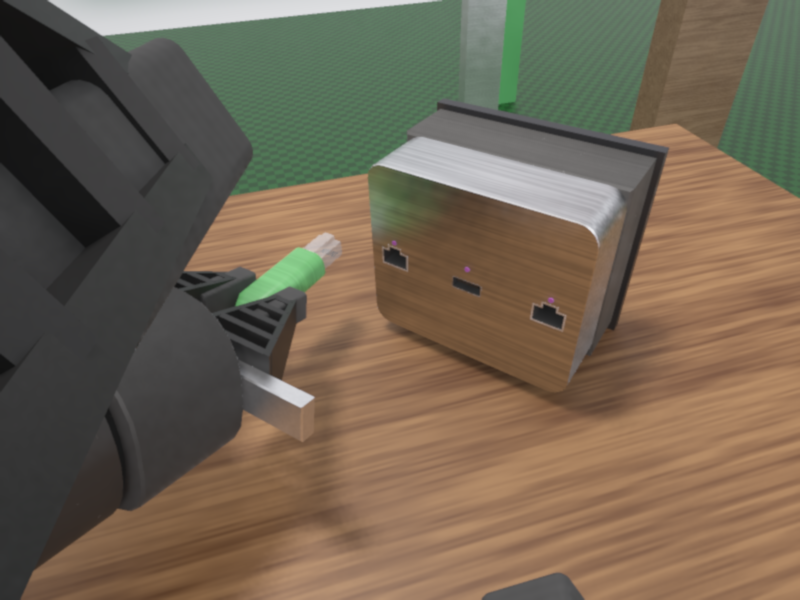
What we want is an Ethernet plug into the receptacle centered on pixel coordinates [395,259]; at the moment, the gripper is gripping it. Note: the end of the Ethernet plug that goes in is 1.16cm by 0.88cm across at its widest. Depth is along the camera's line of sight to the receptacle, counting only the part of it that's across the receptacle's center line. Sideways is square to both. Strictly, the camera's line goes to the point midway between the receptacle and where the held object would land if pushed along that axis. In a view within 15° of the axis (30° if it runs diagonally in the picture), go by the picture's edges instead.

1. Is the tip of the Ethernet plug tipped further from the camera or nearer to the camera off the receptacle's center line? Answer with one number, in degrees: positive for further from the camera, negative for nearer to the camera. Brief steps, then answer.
If it were straight, the Ethernet plug would be seen about 53° from end-on
It's seen about 52° from end-on
Its tail end leans 53 - 52 = 1° nearer to the camera, so its tip points further from the camera
=> 1
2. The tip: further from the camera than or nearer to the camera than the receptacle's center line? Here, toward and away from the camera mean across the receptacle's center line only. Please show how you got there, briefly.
Tip at [331, 243], receptacle at [395, 259]
Gap along the axis ≈ 5.3 mm
Pushed straight in, it lands at [338, 238]
Its miss has a component of 30.4 px further from the camera
Scale that way ≈ 1.43 px/mm
Offset = 30.4 / 1.43 = 21.3 mm
=> Further
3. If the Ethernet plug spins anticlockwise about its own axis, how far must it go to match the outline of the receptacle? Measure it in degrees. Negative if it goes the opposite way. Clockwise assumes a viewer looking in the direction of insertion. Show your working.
Across its tip, its midline runs from [321, 240] to [341, 247]
Matched to the receptacle, that would run from [321, 240] to [341, 247]
So it's rolled about 0°
=> 0
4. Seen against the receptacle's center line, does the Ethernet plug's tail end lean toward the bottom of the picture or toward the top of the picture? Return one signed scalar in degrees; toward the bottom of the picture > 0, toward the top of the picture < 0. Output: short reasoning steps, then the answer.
Tip at [331, 243]
30 mm back along its center line: [288, 280]
If it were straight, that would be at [285, 278]
The difference has a component of 3.0 px toward the bottom of the picture
At about 2.43 px/mm, that's 3.0 / 2.43 = 1.2 mm
Its tail end leans asin(1.2 / 30) = 2° that way, so its tip points toward the top of the picture
=> 2
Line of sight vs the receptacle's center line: 49 deg
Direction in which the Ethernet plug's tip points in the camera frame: [0.53, -0.57, 0.63]
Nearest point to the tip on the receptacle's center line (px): [388, 265]
